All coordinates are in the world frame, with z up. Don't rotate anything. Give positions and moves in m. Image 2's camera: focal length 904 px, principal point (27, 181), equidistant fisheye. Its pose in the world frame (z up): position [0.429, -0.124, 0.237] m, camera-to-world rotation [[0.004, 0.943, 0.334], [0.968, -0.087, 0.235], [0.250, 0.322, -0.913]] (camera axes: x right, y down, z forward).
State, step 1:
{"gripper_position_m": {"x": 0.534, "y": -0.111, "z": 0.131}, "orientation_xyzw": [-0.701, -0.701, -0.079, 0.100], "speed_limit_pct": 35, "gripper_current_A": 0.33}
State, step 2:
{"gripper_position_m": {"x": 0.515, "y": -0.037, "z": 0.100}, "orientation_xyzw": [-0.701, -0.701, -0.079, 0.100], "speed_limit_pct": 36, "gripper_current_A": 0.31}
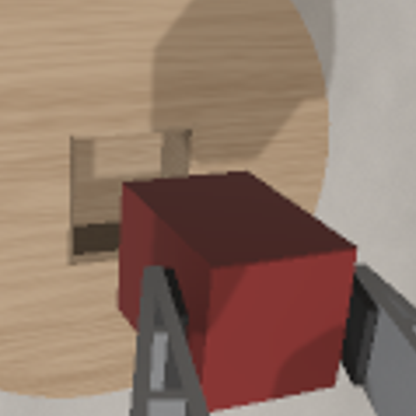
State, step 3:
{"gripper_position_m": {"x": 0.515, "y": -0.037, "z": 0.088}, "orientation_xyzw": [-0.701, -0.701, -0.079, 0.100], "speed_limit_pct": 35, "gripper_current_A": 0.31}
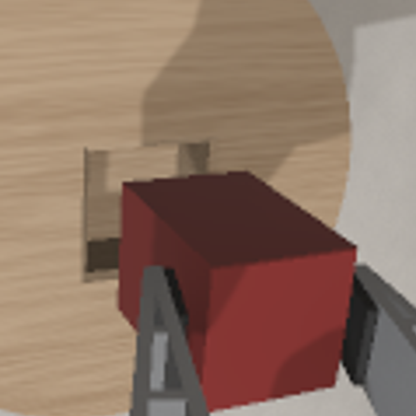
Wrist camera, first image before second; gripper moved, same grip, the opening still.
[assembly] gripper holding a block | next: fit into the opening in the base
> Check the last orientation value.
[-0.701, -0.701, -0.079, 0.100]

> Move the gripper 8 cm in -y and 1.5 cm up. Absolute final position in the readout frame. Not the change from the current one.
{"x": 0.515, "y": -0.117, "z": 0.103}
